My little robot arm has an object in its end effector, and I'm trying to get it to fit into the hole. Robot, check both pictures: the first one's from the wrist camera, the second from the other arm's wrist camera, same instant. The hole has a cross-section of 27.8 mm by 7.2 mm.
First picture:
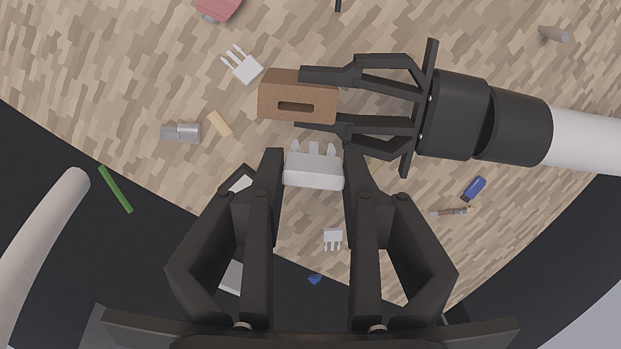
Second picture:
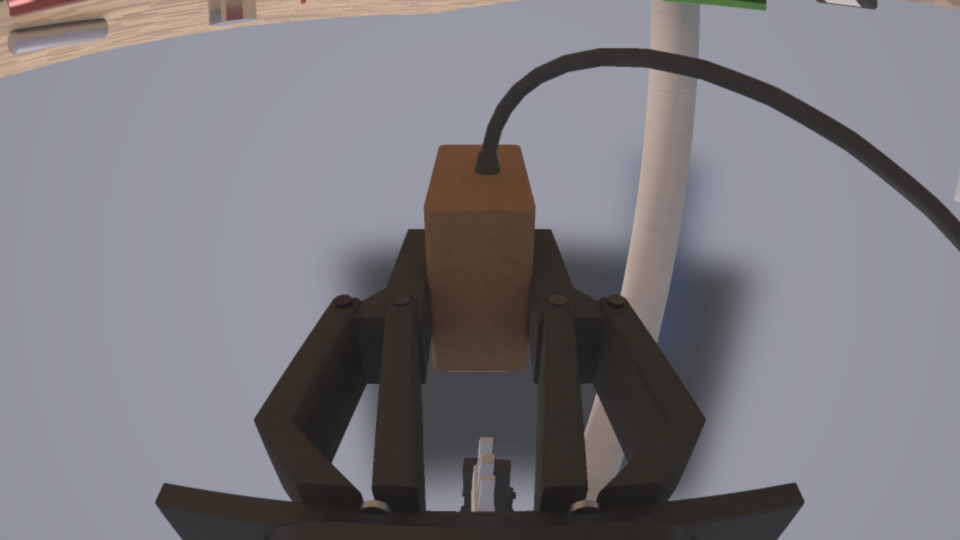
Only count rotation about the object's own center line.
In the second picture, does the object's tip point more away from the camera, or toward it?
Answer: toward
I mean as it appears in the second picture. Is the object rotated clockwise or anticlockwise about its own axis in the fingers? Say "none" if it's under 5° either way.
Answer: anticlockwise
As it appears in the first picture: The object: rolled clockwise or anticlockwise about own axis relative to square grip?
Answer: clockwise
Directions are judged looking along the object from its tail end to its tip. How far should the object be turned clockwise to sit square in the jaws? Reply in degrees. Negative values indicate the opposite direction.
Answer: -6.4
